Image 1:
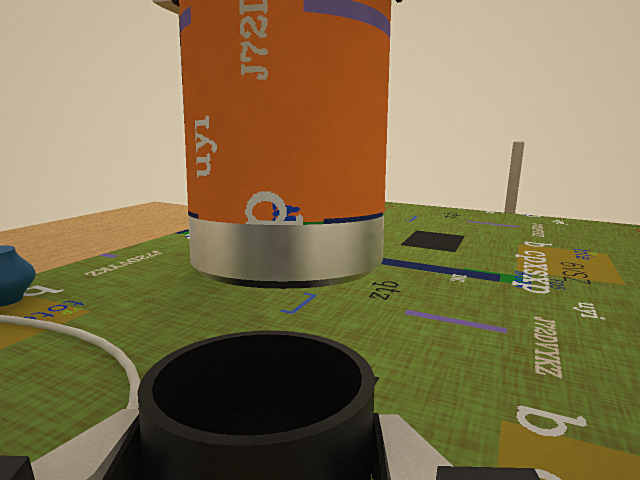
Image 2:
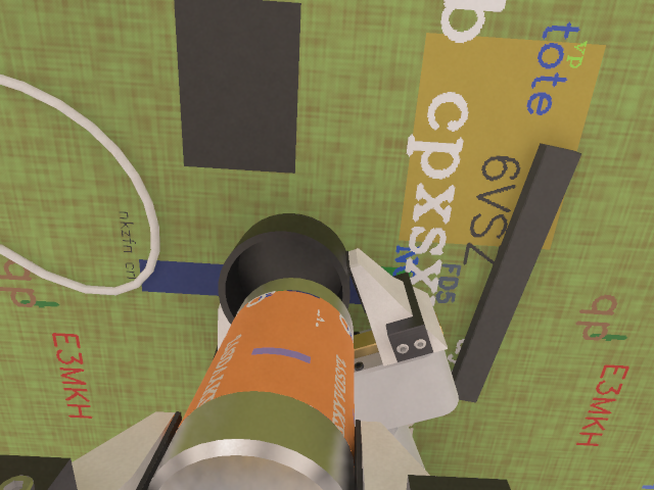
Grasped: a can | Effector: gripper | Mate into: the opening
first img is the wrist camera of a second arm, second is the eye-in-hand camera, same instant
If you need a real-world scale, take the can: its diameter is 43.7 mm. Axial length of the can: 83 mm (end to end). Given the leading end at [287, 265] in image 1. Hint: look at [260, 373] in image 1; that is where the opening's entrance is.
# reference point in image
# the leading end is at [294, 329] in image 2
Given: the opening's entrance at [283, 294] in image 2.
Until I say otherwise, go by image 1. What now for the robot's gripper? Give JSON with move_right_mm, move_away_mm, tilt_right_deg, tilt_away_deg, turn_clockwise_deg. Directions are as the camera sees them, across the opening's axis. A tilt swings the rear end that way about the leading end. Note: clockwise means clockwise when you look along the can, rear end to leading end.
{"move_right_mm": -6.9, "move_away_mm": 4.2, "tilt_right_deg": 0, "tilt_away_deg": -1, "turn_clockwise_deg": 0}
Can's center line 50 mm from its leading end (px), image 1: [286, 37]
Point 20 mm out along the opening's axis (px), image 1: [259, 297]
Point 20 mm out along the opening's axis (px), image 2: [276, 316]
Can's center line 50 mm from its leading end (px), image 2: [273, 421]
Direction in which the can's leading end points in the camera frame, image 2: [0.05, -0.32, 0.95]
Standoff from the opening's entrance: 29.1 mm
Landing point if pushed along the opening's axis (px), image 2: [302, 296]
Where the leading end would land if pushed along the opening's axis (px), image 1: [288, 380]
